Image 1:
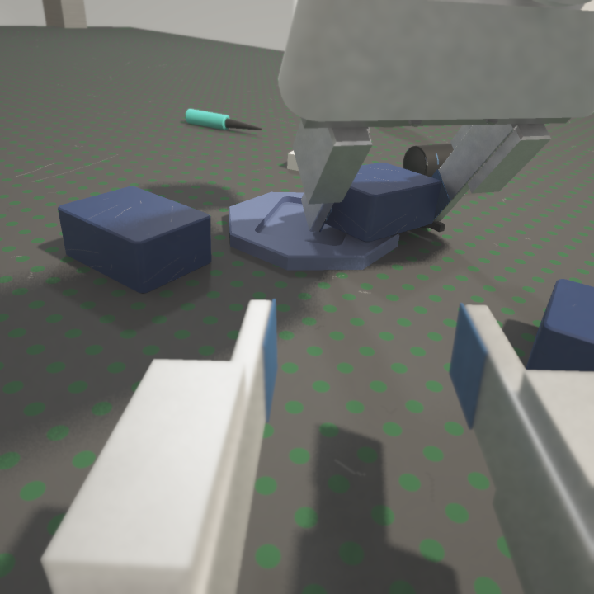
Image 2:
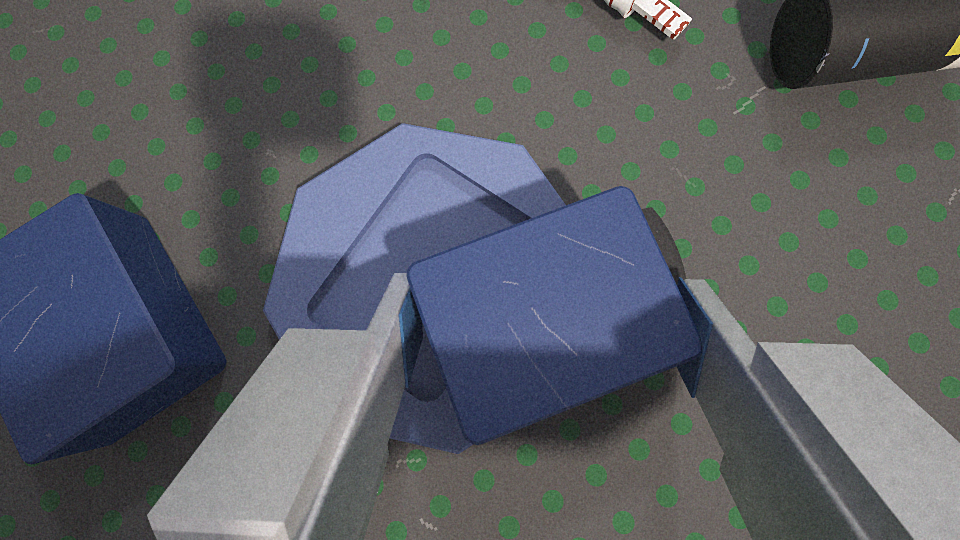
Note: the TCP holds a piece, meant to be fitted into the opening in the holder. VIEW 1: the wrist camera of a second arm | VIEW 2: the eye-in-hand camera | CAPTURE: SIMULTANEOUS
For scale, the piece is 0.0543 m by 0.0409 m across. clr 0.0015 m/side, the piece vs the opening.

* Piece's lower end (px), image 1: x=372, y=220
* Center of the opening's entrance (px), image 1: x=309, y=218
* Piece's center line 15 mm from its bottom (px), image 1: x=376, y=192
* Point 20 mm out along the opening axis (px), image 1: x=312, y=181
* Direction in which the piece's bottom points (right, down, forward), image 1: [-0.09, 0.87, 0.48]
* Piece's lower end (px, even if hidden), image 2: x=540, y=318
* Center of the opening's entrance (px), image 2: x=426, y=272
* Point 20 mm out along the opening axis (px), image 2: x=413, y=258
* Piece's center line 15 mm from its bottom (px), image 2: x=547, y=312
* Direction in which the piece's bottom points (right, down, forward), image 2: [0.01, 0.19, 0.98]
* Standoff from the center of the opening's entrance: 1.9 mm
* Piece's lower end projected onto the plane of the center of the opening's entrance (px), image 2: x=539, y=318
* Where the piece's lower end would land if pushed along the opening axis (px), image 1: x=371, y=223
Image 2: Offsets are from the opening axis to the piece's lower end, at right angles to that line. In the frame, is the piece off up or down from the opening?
down
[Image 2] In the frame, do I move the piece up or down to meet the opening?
up
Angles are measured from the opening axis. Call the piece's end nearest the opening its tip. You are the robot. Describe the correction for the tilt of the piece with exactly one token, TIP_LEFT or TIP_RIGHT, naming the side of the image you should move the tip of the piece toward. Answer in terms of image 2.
TIP_RIGHT
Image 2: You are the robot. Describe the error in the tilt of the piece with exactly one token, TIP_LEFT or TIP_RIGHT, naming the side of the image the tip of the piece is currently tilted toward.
TIP_LEFT
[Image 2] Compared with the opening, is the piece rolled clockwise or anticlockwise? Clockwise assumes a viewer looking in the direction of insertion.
Clockwise
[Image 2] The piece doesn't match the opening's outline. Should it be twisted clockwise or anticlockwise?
anticlockwise
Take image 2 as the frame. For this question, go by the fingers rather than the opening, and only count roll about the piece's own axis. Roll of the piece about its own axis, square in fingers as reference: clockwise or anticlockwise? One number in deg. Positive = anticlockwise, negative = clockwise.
23
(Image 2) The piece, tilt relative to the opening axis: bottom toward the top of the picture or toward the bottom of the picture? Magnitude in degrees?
1° down
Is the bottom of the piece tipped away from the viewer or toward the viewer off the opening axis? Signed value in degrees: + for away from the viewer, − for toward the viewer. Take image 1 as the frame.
-2
